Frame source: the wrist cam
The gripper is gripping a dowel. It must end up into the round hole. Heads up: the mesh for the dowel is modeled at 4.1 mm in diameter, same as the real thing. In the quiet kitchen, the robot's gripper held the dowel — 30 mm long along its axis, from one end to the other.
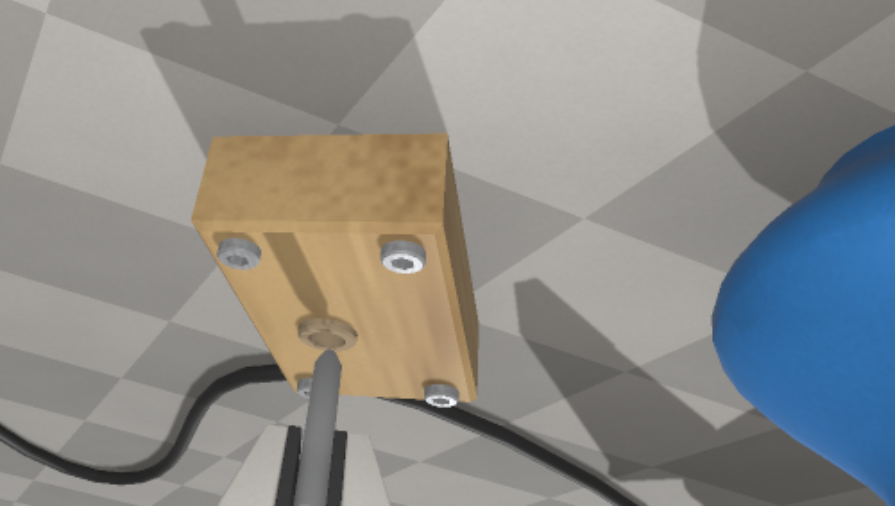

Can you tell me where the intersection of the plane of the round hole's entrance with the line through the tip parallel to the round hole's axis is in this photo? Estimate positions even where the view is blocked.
(331, 340)

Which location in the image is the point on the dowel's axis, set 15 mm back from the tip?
(320, 428)

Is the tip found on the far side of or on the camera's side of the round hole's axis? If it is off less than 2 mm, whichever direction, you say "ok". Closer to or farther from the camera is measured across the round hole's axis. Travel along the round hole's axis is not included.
ok

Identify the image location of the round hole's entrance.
(326, 340)

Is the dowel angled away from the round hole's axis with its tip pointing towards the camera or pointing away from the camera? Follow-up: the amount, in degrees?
30 deg away

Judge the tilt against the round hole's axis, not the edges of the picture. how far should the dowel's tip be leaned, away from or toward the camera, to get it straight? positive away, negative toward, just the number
-30°

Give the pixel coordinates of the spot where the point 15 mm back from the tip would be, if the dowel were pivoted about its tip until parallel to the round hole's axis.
(315, 459)

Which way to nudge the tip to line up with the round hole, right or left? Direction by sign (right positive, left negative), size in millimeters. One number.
-1

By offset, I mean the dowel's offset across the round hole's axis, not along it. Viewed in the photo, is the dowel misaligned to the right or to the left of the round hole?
Right

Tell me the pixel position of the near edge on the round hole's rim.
(327, 332)

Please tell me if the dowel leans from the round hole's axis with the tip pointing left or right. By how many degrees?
0 deg

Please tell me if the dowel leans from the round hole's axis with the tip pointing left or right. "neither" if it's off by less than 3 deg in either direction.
neither

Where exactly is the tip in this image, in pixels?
(329, 355)

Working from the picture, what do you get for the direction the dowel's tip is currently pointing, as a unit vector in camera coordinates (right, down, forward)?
[0.08, -0.36, 0.93]

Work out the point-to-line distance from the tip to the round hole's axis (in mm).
1
